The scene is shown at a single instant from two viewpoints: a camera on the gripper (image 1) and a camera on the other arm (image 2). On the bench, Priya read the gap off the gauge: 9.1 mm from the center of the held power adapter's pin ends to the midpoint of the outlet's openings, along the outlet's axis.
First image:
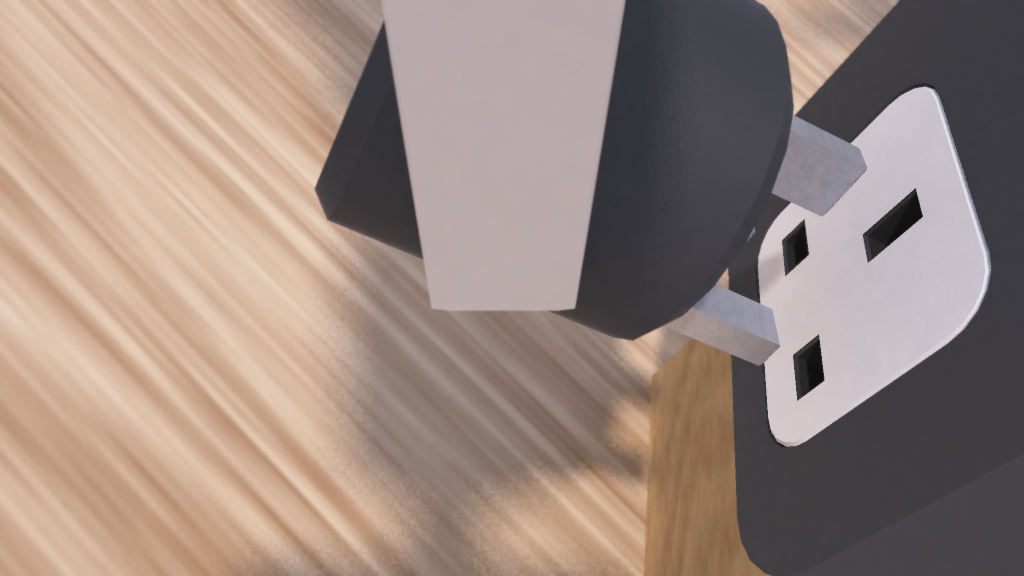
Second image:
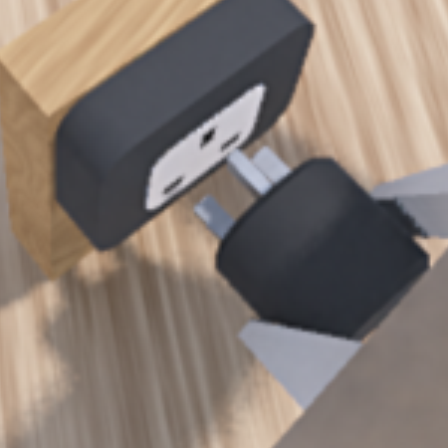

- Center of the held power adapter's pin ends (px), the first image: (803, 228)
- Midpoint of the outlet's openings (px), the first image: (849, 262)
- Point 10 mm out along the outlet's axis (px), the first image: (784, 231)
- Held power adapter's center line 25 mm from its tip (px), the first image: (628, 146)
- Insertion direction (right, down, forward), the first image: [0.90, 0.38, 0.22]
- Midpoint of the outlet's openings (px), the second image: (205, 149)
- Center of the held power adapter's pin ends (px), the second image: (230, 166)
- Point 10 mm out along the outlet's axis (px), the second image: (228, 174)
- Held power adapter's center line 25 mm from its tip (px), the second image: (292, 232)
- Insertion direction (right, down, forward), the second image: [-0.63, -0.66, 0.41]
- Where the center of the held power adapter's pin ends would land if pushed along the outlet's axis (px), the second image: (208, 143)
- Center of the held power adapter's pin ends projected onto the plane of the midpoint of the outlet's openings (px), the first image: (863, 257)
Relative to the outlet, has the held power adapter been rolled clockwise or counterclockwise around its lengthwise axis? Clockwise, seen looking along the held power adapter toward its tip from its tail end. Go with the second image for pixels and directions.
Counterclockwise
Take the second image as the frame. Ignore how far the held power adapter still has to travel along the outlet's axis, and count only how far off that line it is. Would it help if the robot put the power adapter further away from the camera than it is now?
Yes
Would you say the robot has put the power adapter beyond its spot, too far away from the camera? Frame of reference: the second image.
No
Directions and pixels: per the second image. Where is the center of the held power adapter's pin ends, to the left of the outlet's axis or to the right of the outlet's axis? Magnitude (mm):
1.8 mm right
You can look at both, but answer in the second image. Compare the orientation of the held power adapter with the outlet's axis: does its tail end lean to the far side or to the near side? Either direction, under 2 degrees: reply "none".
none
